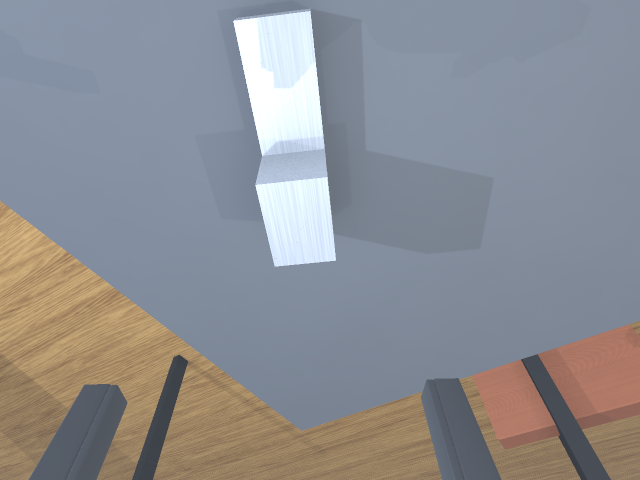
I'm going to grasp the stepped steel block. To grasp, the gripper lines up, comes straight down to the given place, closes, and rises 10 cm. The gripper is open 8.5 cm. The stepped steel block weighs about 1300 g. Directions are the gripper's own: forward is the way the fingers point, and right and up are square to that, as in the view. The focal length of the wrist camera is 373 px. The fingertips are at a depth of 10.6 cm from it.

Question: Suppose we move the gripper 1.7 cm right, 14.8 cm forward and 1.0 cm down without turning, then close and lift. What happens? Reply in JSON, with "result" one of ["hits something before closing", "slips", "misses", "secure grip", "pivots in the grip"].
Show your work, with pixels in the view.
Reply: Open fingertips: (250, 178) and (387, 178)
Their height above the table: 3.0 cm
Way in: clear.
The fingers overlap it by 2.2 cm from their tips.
Width at the pads: 4.0 cm
Once gripped, the pads press on it head-on.
Weight: about 1300 g
Center of mass: (296, 178), 0.5 cm horizontally from the middle of where it's gripped
The pads can hold that.
Answer: {"result": "secure grip"}

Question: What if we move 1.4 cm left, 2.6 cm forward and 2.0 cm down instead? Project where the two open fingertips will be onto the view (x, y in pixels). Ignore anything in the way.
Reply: (130, 358) and (360, 355)
